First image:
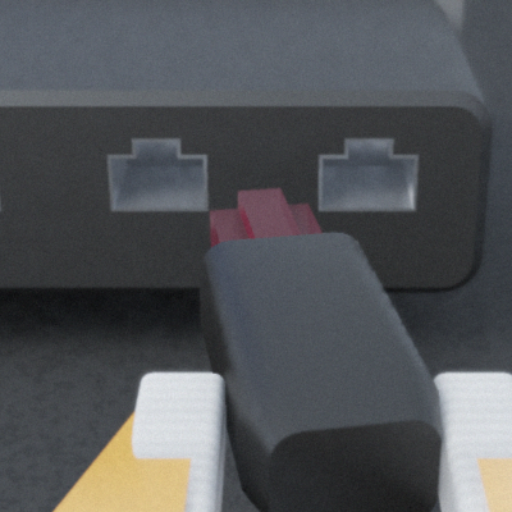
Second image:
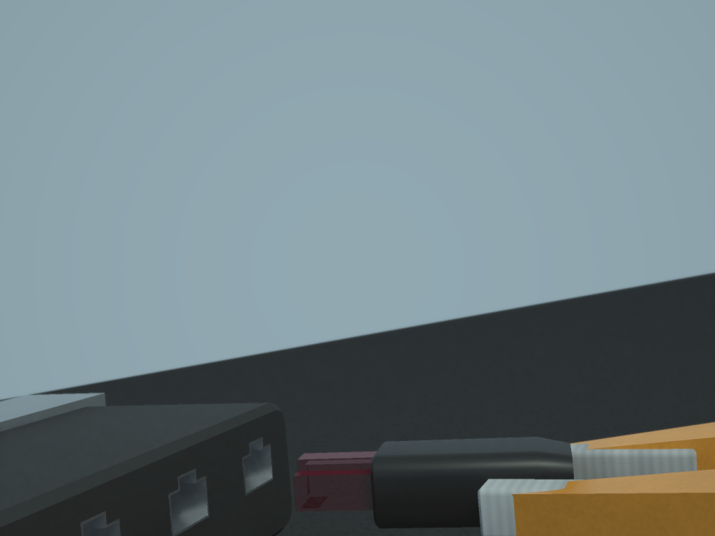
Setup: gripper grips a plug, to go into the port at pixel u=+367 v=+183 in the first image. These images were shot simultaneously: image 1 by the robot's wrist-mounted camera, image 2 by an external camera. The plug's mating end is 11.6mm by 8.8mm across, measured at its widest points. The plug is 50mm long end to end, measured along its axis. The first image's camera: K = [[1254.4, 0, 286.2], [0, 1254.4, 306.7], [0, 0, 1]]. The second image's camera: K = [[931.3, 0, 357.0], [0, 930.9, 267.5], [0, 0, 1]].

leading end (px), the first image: [259, 231]
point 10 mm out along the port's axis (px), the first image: [372, 213]
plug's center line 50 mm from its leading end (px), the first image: [354, 478]
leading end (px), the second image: [301, 485]
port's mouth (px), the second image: [258, 468]
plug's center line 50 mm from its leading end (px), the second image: [572, 479]
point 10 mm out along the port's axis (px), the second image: [301, 469]
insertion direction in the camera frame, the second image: [-0.93, 0.07, 0.36]
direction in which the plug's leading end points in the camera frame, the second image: [-0.98, 0.07, 0.19]
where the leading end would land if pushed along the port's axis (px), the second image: [225, 484]
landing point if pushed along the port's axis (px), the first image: [261, 180]
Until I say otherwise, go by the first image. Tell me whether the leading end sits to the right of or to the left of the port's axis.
left
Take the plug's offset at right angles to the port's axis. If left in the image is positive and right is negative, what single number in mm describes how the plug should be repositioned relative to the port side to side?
-14 mm
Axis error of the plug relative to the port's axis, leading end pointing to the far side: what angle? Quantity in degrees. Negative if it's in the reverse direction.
-1
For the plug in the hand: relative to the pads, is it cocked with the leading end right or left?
left
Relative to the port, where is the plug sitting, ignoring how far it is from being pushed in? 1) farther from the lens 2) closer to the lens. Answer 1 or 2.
2
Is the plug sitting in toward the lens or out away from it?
in
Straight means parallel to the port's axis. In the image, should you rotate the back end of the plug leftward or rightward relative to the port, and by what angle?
Leftward, 10°
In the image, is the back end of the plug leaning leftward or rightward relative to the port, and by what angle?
Rightward, 10°
